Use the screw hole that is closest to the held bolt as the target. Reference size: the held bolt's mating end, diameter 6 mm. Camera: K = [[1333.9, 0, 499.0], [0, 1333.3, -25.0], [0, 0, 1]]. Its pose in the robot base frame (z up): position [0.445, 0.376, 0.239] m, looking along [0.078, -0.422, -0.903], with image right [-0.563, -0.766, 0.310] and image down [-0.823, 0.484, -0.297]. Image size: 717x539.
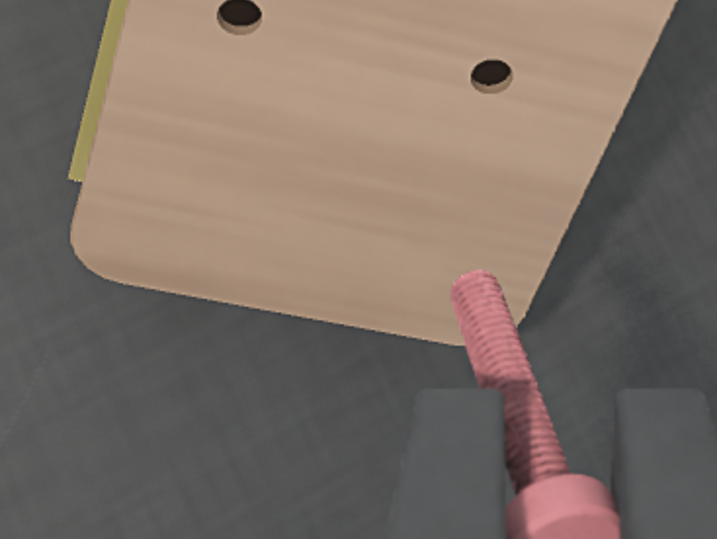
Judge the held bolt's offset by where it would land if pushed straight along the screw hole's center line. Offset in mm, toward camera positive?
2.4 mm

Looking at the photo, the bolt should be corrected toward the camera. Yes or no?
No
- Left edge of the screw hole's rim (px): (470, 79)

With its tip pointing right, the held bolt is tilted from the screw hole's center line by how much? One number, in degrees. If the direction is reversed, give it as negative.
-9.6

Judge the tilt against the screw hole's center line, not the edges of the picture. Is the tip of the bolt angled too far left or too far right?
Too far left
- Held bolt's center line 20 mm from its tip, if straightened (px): (487, 427)

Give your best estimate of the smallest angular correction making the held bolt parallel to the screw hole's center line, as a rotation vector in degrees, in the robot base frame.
[-8, 0, -6]
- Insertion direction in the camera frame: [-0.09, -0.51, 0.85]

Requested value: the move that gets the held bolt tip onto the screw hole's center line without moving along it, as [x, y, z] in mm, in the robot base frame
[-4.3, -4.3, 0.1]
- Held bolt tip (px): (473, 288)

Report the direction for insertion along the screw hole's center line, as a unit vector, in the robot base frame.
[0.54, -0.54, -0.65]
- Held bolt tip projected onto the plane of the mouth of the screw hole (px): (451, 68)

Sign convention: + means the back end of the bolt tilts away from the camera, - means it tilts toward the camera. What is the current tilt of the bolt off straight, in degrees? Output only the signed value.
-1.8

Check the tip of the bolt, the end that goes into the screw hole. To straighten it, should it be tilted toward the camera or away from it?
Toward the camera
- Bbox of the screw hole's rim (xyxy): [470, 59, 512, 94]
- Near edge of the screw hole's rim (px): (489, 59)
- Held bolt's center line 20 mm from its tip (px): (519, 416)
